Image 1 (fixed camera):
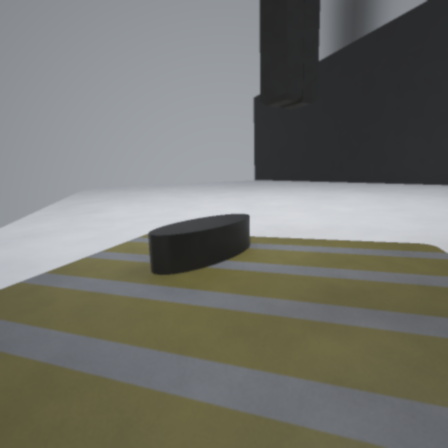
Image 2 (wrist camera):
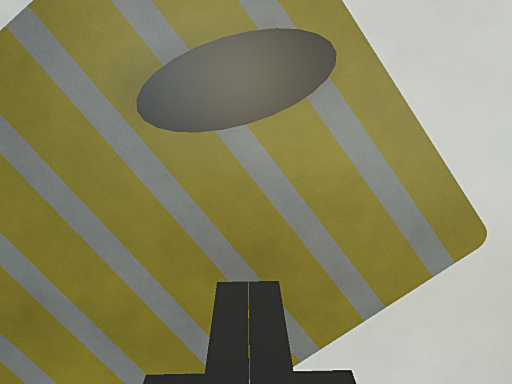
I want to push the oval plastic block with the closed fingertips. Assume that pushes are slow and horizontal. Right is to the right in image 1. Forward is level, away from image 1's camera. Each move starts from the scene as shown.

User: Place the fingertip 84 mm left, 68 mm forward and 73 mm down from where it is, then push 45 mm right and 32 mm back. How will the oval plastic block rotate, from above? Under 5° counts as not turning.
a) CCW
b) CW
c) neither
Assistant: a

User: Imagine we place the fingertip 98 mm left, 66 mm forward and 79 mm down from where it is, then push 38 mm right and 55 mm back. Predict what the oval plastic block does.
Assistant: It slides, and turns counterclockwise by about 30° (seen from above).

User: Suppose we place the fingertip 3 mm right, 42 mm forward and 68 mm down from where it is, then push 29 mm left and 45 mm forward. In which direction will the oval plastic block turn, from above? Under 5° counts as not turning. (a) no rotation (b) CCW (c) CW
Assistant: b

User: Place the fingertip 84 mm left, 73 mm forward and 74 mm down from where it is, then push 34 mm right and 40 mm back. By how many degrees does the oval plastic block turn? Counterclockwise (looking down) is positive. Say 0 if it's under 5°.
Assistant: 42

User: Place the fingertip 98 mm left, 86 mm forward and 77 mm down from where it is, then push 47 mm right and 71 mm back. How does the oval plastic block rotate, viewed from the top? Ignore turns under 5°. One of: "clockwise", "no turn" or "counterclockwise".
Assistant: counterclockwise
